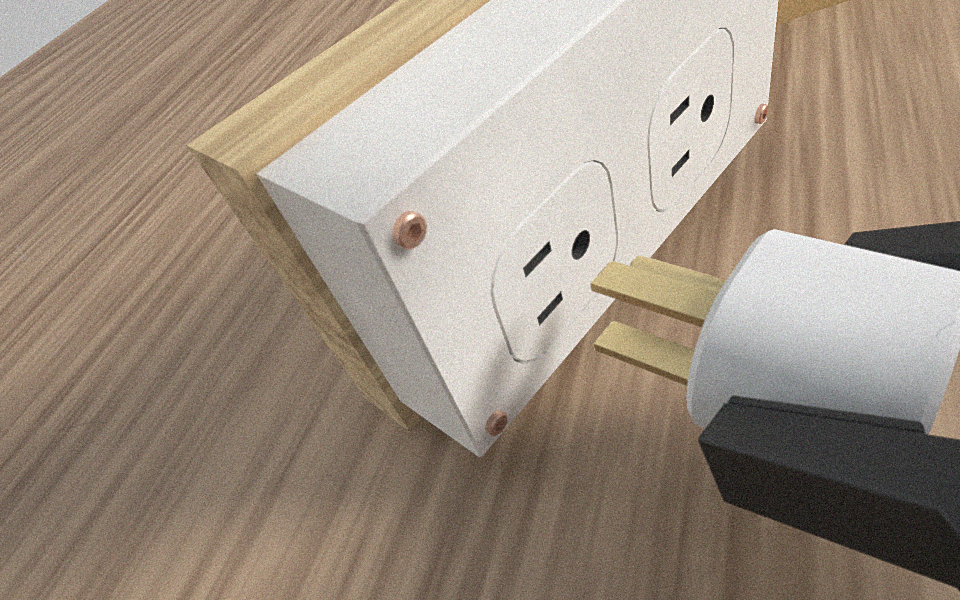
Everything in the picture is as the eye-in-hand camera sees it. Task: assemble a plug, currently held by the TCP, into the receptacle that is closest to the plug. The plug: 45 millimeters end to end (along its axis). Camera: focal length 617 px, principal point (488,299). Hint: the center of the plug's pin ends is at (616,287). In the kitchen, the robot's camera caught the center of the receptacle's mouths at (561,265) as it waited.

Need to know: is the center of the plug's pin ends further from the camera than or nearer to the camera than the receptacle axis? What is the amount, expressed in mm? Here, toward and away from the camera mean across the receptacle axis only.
Nearer, 0.8 mm
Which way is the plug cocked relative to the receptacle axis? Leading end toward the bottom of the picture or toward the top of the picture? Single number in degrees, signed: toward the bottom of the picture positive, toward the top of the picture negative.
5
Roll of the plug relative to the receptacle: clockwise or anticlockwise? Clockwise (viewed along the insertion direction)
Clockwise
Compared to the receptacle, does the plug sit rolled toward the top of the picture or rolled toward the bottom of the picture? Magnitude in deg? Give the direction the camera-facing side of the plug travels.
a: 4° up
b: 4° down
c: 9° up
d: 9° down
c
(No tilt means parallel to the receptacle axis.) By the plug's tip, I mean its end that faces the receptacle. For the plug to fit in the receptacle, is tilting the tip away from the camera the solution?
Yes
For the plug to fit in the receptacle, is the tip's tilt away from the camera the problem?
No
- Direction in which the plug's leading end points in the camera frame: [-0.79, -0.30, 0.54]
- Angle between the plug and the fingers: 25°
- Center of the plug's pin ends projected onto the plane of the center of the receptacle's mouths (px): (560,264)
